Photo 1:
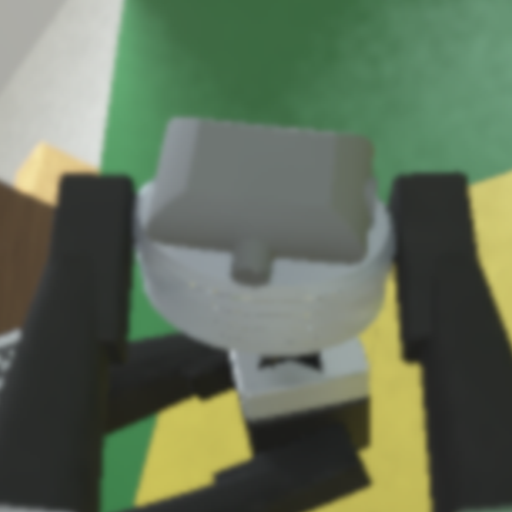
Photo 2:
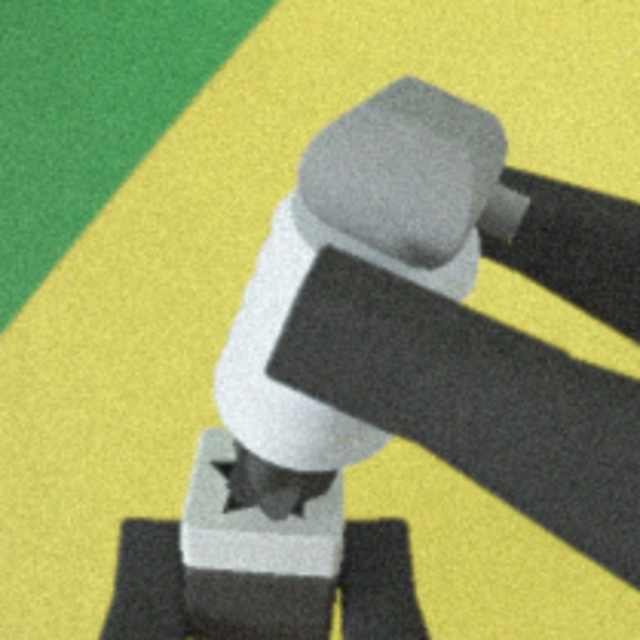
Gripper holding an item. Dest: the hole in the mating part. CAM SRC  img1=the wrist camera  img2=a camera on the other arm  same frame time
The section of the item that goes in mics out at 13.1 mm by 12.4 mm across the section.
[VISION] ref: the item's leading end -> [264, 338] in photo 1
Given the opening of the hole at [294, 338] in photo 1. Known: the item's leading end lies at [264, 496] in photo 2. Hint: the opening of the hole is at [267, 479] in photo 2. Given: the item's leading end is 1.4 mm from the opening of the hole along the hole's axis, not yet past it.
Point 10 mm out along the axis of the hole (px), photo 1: [290, 297]
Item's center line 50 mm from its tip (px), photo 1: [262, 171]
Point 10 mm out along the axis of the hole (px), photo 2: [269, 417]
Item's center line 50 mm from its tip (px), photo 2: [431, 124]
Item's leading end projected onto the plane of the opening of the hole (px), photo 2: [264, 504]
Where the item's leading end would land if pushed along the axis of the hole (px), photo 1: [264, 343]
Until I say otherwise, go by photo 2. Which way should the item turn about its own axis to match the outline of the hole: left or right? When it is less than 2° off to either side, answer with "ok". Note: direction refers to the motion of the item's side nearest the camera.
Right
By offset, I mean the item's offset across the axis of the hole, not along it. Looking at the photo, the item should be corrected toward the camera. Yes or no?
No
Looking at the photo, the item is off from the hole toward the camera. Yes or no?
Yes
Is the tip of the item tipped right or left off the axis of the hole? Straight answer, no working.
Left
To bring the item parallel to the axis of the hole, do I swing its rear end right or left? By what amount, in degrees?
Left, 18°
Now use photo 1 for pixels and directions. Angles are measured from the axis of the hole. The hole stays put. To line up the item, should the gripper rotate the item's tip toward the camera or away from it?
Rotate the tip 17° toward the camera.
